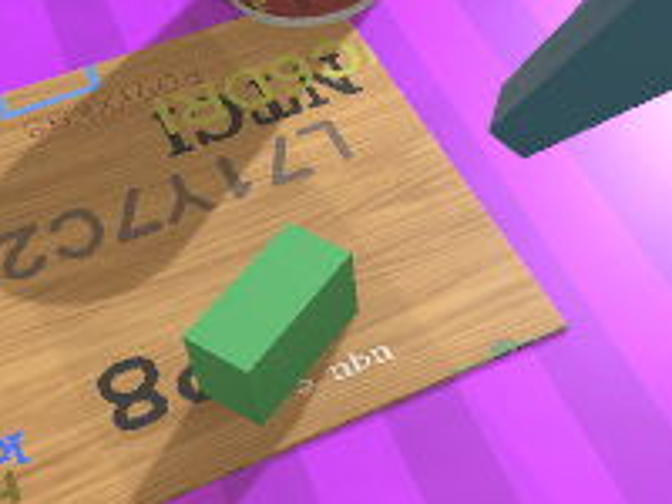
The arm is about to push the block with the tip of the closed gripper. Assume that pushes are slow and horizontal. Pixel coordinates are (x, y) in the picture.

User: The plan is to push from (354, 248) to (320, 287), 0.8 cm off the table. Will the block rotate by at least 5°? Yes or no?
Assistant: No
